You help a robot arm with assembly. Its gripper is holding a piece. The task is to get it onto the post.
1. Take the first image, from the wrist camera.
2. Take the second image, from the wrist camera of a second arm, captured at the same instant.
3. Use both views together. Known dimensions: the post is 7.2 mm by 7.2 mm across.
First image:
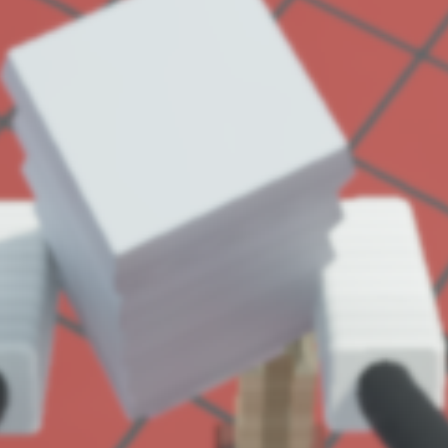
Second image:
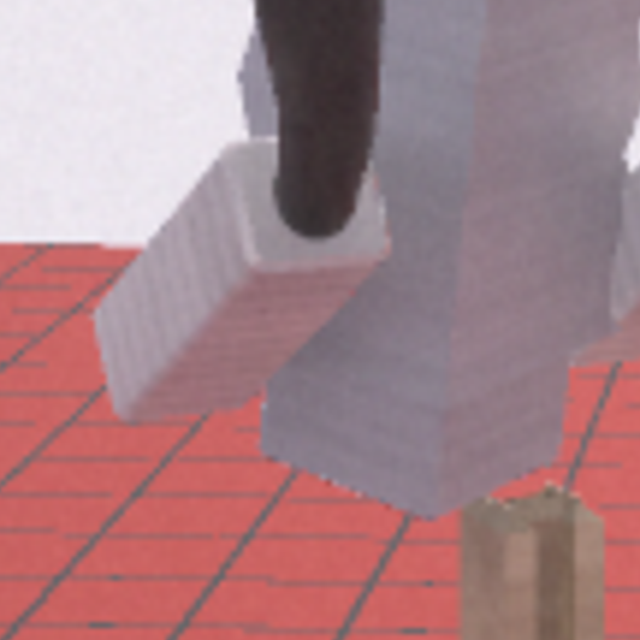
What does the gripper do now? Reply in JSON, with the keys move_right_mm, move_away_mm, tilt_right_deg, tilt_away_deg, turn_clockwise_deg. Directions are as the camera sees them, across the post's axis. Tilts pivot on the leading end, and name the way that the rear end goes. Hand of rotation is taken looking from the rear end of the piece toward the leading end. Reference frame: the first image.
{"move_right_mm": 9.1, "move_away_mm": 0.8, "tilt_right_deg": -1, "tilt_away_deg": 11, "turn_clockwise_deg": 27}
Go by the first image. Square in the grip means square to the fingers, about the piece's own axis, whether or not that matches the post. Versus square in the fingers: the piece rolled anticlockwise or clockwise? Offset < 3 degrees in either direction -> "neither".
anticlockwise
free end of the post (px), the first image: (278, 334)
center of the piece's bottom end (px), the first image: (181, 318)
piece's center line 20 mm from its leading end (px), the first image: (179, 240)
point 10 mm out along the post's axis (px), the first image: (281, 279)
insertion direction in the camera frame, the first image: [0.00, 0.55, 0.84]
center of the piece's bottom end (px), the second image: (410, 456)
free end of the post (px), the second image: (530, 496)
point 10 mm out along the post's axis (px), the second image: (530, 351)
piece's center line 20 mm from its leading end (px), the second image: (438, 170)
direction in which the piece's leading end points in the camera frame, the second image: [-0.13, 0.94, 0.32]
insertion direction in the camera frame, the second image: [-0.02, 0.99, 0.16]
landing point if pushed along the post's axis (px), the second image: (411, 516)
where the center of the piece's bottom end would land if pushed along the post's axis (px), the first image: (182, 340)
